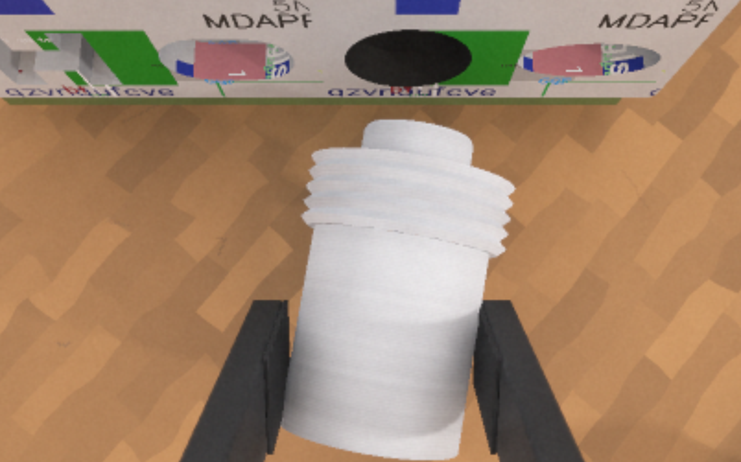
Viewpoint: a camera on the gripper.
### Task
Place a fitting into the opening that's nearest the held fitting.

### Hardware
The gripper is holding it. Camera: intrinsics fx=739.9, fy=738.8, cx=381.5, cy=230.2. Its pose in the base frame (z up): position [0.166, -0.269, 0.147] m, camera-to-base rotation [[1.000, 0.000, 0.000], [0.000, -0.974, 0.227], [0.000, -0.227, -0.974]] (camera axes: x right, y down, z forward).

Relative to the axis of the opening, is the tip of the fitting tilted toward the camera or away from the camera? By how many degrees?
7° toward
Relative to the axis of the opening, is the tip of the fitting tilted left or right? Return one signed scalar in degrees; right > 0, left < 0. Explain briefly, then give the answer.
Tip at (419, 134)
50 mm back along its center line: (379, 372)
If it were straight, that would be at (422, 376)
The difference has a component of 43.7 px left
At about 5.02 px/mm, that's 43.7 / 5.02 = 8.7 mm
Its back end leans asin(8.7 / 50) = 10° that way, so its tip points right
=> 10
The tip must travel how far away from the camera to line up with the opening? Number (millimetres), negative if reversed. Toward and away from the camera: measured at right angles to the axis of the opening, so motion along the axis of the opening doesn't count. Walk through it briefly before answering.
Tip at (419, 134), opening at (408, 60)
Gap along the axis ≈ 13.9 mm
Pushed straight in, it lands at (418, 73)
Its miss has a component of 13.1 px away from the camera
Scale that way ≈ 2.1 px/mm
Offset = 13.1 / 2.1 = 6.2 mm
=> -6.2
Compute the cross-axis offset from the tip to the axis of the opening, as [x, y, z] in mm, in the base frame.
[-2.5, 0.0, 6.1]
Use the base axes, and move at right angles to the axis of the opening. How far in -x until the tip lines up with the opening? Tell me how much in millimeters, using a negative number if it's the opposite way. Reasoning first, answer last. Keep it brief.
Move right ≈ -2.2 mm, along [1.00, 0.00, 0.05]
Move away from the camera ≈ -6.2 mm, along [0.05, 0.00, -1.00]
x: -2.2 × 1.0 + -6.2 × 0.05 = -2.5 mm
=> 2.5
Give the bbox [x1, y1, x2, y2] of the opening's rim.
[344, 29, 471, 86]
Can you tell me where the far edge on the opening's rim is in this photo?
(408, 87)
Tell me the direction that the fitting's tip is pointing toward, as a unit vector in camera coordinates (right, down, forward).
[0.17, -0.98, 0.10]
